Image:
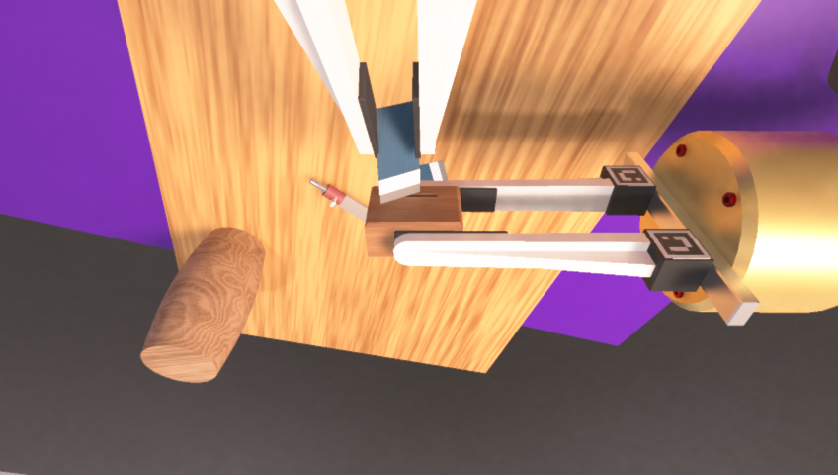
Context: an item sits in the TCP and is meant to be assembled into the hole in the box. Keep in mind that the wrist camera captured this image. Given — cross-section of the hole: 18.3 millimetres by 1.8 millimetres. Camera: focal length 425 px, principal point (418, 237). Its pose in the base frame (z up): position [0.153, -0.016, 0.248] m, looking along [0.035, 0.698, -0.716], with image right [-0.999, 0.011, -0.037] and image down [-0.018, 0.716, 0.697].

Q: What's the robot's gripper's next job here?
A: Turn the item 29.8° clockwise, as seen from its back end. Move the item 5 mm right and 3 mm away from the camera. Then push it straight in.
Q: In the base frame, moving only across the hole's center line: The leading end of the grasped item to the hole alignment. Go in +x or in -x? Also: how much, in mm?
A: -x, 5 mm
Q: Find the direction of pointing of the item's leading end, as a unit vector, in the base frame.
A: [0.00, 1.00, 0.09]
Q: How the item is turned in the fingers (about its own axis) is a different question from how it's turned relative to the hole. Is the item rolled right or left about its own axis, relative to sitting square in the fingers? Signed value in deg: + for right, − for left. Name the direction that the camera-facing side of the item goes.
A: 29.8
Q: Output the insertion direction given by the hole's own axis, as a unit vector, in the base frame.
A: [0.00, 1.00, 0.09]
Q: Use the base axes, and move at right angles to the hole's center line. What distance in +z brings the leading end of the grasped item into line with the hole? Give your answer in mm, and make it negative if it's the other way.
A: -3
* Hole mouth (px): (413, 195)
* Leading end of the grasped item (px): (400, 197)
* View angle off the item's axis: 56.3°
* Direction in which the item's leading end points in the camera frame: [0.01, 0.78, 0.63]
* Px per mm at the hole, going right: 2.5
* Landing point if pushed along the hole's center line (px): (400, 199)
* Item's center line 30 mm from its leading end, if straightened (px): (397, 124)
